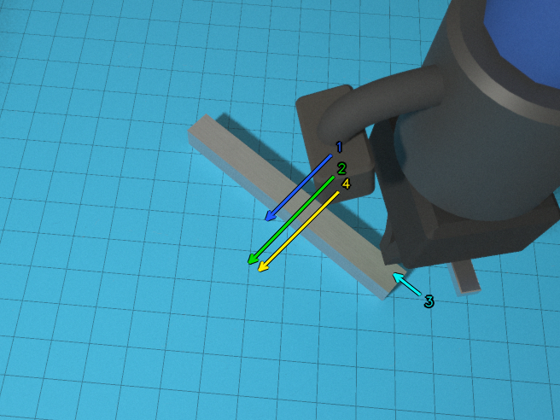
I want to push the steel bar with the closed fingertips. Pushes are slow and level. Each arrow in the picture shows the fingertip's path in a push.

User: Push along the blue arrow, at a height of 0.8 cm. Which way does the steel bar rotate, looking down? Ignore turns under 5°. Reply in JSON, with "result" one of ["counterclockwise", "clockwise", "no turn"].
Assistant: {"result": "counterclockwise"}
